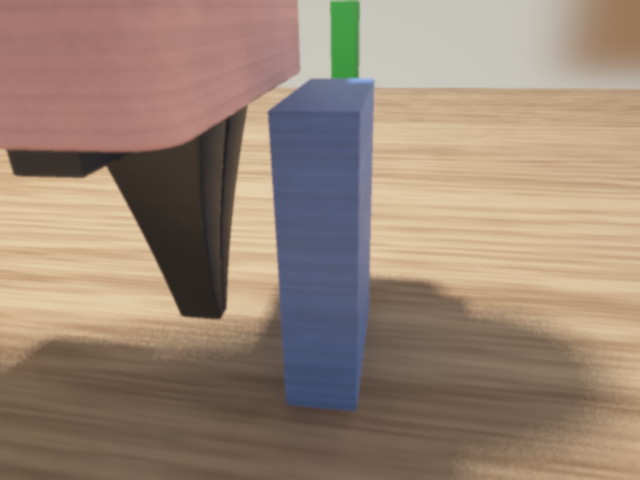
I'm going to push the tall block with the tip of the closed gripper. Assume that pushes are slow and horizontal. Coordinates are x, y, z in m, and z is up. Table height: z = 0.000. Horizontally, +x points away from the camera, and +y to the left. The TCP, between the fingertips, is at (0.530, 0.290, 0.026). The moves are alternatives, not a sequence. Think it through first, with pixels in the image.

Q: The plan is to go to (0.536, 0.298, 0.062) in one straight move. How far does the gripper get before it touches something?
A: Path of the gripper's tip: (204, 314) to (170, 215)
Height above the table: 0.026 m to 0.062 m
Nothing is in the way.
Answer: All the way

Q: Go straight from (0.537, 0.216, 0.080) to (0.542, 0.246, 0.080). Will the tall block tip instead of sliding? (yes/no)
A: Center of mass: (332, 235)
Path: (422, 154) to (328, 152)
The push is 0.080 m up, and the edge of the base is 0.012 m past the center of mass.
Tipping takes table friction over about 0.1, and most tables have more.
Answer: yes
